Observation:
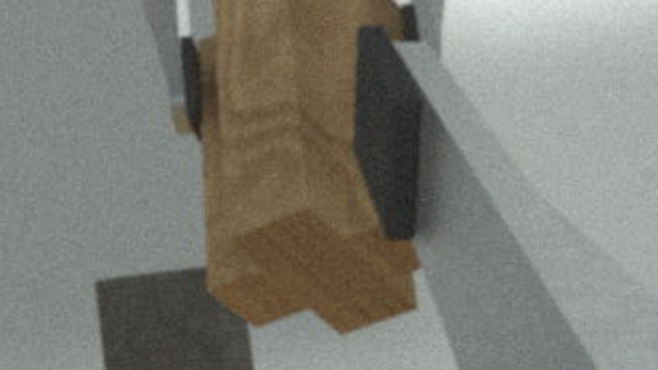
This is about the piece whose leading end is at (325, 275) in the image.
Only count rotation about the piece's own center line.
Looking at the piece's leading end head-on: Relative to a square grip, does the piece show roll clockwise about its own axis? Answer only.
No

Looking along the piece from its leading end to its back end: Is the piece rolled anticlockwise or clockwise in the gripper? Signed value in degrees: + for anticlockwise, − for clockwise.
23
